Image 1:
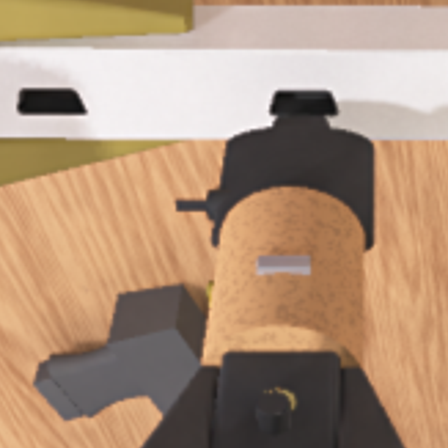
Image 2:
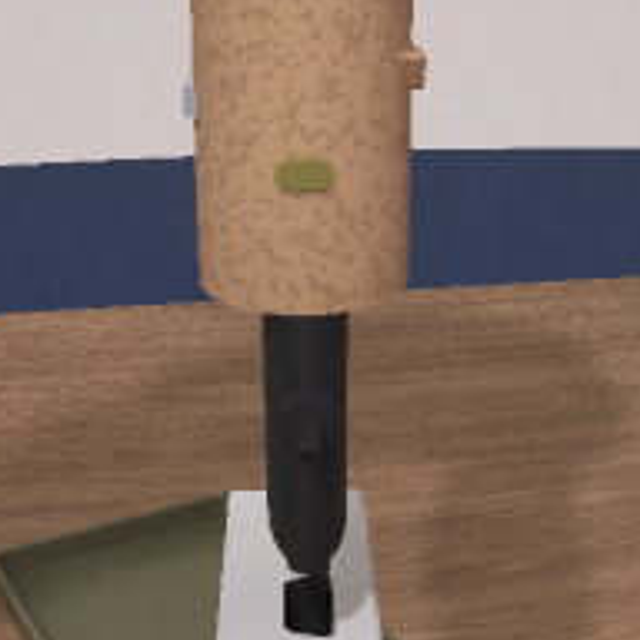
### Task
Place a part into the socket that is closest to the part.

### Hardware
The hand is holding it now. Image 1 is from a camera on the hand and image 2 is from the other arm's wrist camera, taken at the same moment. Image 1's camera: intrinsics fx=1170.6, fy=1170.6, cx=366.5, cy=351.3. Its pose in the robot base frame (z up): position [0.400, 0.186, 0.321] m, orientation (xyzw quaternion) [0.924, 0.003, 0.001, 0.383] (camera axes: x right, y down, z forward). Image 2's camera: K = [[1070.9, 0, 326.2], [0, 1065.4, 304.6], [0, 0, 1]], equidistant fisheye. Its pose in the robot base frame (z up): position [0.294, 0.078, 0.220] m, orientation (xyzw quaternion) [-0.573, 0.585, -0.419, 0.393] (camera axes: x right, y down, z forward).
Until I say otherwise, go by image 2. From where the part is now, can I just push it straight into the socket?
Yes. It's lined up and straight, so push it straight in.
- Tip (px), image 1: [301, 127]
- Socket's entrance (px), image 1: [303, 103]
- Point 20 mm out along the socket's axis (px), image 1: [298, 171]
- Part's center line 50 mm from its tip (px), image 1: [286, 332]
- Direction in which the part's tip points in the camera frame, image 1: [0.00, -0.69, 0.72]
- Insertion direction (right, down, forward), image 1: [0.00, -0.69, 0.72]
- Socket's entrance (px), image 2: [308, 604]
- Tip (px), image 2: [307, 549]
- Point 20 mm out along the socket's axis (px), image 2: [306, 443]
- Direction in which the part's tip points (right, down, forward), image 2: [0.00, 0.94, 0.34]
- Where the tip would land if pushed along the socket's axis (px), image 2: [308, 604]
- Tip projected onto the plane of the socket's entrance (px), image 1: [302, 103]
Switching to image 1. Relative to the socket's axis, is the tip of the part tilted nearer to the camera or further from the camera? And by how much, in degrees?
0°
